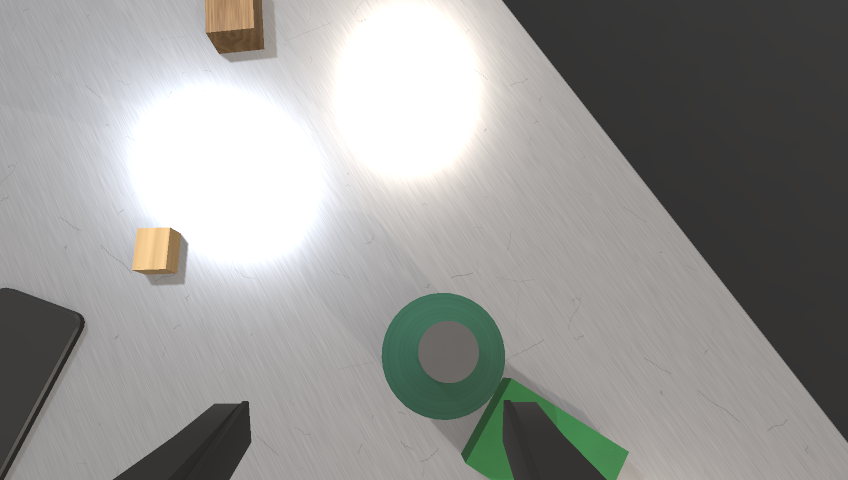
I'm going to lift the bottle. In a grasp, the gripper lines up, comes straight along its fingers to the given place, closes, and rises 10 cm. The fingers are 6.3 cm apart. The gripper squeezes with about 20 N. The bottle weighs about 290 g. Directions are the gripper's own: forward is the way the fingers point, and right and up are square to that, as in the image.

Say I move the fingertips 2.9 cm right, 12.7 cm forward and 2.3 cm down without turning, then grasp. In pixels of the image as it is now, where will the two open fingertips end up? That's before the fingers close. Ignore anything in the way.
(392, 329) and (512, 328)

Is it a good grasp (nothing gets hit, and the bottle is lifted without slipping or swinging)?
Yes.
